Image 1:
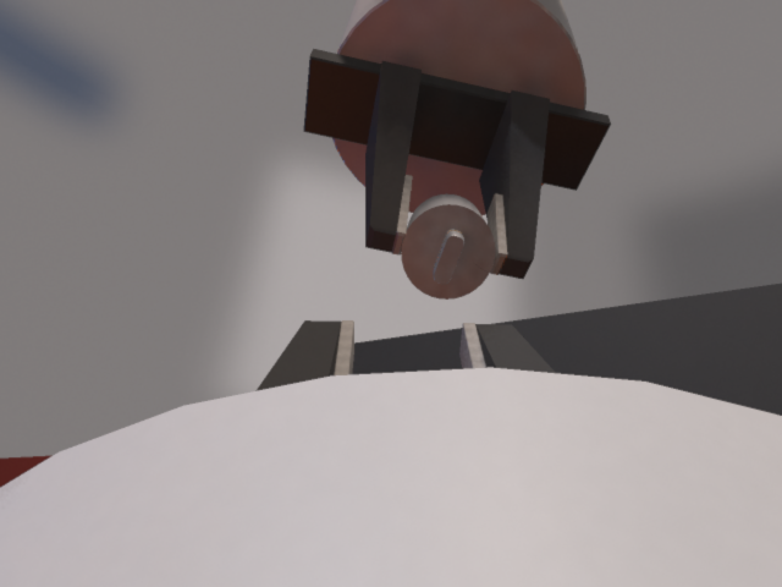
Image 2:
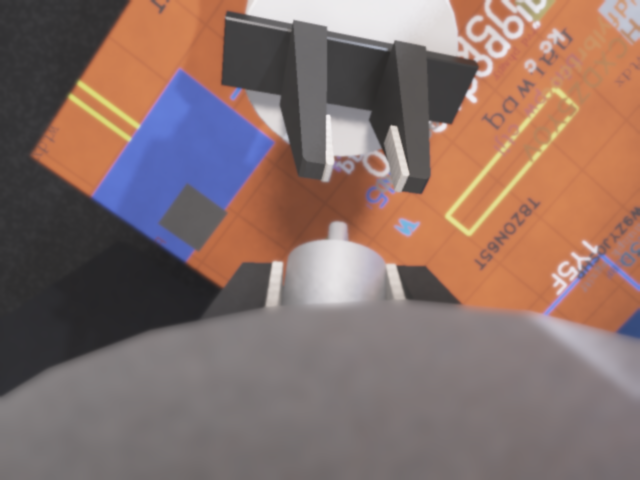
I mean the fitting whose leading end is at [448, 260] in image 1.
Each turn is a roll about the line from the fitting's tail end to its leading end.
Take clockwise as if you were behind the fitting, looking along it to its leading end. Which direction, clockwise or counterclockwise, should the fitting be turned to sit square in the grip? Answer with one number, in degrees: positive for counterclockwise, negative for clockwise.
-7
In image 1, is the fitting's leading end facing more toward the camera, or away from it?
Toward
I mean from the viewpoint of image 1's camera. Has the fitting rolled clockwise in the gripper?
Yes
